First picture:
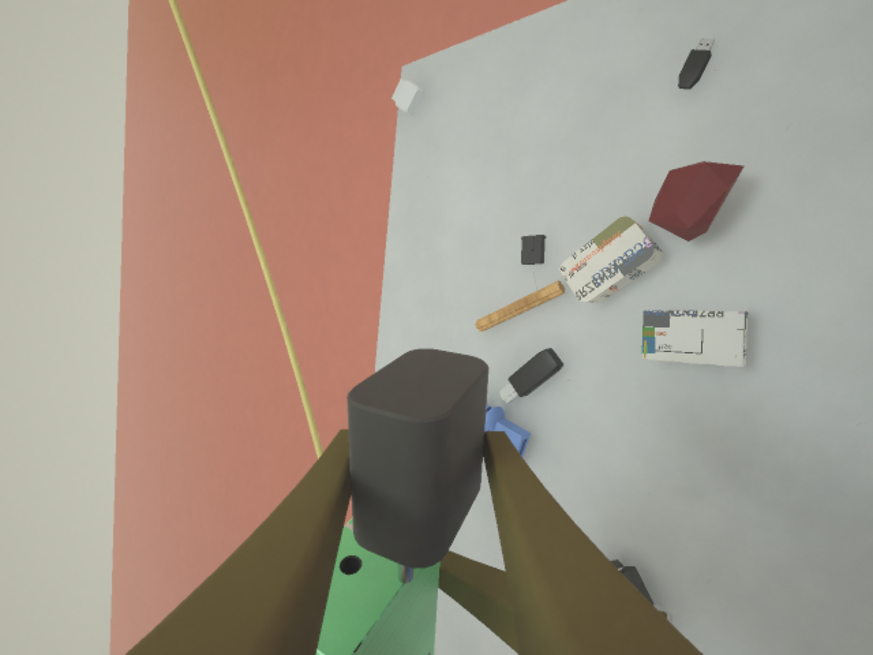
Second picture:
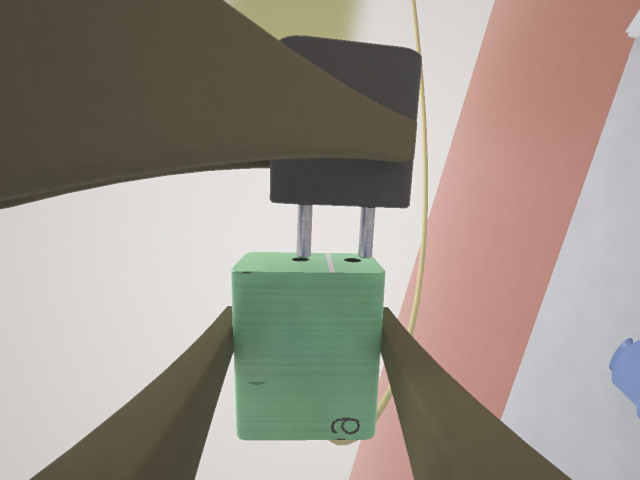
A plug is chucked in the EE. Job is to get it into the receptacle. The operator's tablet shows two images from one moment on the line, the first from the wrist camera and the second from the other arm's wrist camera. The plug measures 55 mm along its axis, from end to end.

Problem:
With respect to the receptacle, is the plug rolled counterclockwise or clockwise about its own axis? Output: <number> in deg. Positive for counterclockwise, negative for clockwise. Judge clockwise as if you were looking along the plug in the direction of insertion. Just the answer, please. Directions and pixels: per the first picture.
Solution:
6
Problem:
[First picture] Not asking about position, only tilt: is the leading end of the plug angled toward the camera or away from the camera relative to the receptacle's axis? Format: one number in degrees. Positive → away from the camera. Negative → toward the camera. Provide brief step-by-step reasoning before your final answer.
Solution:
If it were straight, the plug would be seen about 42° from end-on
It's seen about 44° from end-on
Its back end leans 44 - 42 = 2° away from the camera, so its leading end points toward the camera
Final answer: -2
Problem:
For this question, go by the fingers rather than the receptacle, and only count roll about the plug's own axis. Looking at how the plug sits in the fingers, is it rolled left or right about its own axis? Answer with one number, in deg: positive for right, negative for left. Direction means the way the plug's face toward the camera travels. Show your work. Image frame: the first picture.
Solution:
Across its leading end, its midline runs from (414, 548) to (427, 553)
Square in the fingers, that would run from (414, 551) to (428, 551)
So it's rolled about 26° left
Final answer: -26
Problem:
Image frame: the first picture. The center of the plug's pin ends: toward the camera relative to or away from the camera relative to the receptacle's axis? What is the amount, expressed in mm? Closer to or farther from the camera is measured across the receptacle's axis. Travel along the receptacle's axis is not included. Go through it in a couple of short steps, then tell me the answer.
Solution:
The first picture: leading end at (421, 551), receptacle at (371, 541)
The second picture: leading end at (334, 257), receptacle at (326, 259)
Let g be the gap along the axis, d the offset away from the first picture's camera, and s the offset to the right in the first picture
s ≈ 14.9 mm
In the first picture it looks -3.6 mm out along the axis: 0.68 g + 0.73 d - 0.06 s = -3.6
In the second picture it looks 0.9 mm out along the axis: 0.97 g + 0.15 d - 0.19 s = 0.9
Solving: g = 5.2 mm, d = -8.5 mm
Final answer: Toward, 8.5 mm
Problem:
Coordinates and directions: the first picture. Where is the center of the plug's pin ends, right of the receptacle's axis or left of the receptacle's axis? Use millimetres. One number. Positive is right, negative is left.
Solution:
14.9
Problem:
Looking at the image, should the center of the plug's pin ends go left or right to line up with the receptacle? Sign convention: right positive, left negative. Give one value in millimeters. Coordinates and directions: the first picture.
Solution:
-14.9
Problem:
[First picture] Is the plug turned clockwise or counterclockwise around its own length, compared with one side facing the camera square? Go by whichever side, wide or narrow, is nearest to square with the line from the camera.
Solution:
Clockwise
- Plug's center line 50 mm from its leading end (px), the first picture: (423, 394)
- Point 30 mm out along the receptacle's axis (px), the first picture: (370, 461)
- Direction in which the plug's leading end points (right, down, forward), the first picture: [-0.02, 0.95, 0.30]
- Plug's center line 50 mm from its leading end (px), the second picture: (343, 82)
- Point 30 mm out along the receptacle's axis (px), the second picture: (328, 175)
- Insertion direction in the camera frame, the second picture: [-0.02, 0.98, 0.18]
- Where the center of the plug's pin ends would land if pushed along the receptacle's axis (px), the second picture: (334, 273)
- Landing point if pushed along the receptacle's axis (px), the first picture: (420, 564)
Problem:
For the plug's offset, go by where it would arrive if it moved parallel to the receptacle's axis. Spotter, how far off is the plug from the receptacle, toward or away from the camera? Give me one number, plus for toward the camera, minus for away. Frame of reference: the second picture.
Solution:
+17.0 mm
